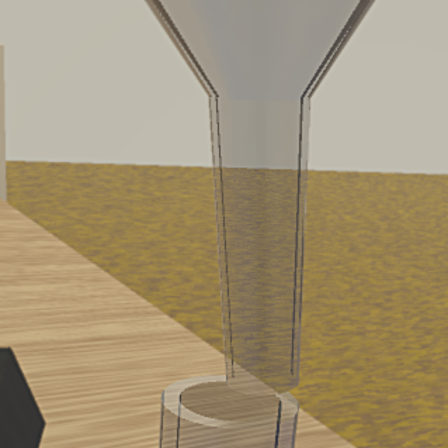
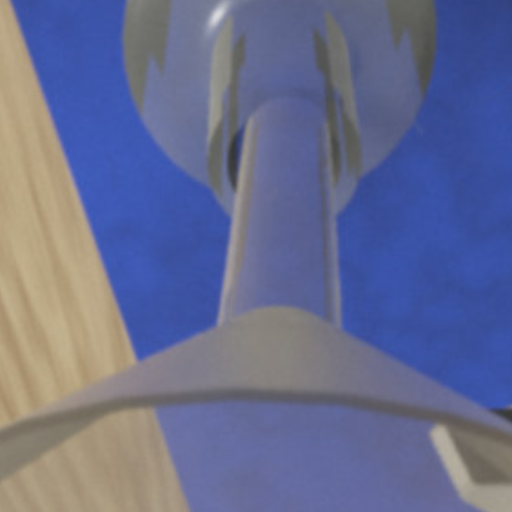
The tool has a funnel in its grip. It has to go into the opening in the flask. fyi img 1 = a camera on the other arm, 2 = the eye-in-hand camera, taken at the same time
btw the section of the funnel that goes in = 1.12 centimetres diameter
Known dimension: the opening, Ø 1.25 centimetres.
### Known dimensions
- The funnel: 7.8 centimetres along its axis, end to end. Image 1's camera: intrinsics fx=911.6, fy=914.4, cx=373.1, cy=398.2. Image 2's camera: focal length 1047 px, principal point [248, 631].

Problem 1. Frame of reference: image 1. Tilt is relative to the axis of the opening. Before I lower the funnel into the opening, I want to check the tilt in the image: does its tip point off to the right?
Yes

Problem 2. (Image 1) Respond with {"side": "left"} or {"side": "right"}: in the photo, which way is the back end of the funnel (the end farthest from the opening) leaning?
{"side": "left"}

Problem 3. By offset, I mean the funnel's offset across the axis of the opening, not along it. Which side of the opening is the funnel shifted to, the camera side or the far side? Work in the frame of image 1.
The far side, 1.5 mm.

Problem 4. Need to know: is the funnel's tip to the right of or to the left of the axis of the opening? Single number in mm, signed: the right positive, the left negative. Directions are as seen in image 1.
3.7

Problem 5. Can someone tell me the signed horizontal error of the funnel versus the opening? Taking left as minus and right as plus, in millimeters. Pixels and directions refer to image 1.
+3.7 mm
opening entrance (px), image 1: [231, 400]
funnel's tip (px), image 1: [262, 381]
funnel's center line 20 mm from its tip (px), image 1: [260, 219]
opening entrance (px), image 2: [284, 165]
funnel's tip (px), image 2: [287, 138]
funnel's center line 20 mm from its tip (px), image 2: [282, 260]
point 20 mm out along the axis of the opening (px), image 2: [288, 268]
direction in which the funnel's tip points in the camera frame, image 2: [0.04, -0.83, 0.56]
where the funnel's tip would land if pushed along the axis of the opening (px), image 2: [286, 128]
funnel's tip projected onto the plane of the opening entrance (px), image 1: [261, 398]

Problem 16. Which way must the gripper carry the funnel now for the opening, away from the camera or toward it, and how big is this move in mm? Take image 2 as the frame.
Away from the camera, 3.9 mm.
